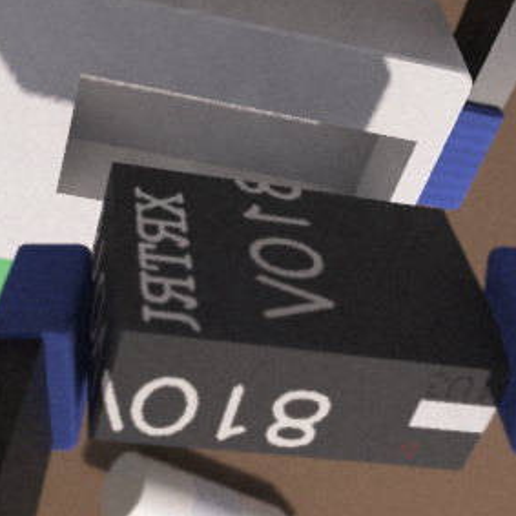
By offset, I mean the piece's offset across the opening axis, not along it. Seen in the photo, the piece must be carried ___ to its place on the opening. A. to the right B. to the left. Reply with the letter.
B
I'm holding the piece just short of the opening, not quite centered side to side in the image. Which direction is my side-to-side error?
Rightward.
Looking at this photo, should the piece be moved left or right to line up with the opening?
It should be moved left.
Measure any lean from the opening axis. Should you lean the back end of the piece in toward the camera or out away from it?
away
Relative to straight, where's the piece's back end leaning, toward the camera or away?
It's leaning toward the camera.
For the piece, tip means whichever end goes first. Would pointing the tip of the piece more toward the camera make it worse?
No
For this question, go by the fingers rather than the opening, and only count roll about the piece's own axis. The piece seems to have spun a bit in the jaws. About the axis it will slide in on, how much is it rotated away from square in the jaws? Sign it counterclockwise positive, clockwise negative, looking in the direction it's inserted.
-14°
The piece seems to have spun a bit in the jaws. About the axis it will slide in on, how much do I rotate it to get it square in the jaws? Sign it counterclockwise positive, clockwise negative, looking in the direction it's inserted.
14°
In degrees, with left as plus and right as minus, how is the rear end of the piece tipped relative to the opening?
-5°
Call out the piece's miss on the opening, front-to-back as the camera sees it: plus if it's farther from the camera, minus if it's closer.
+1.0 mm
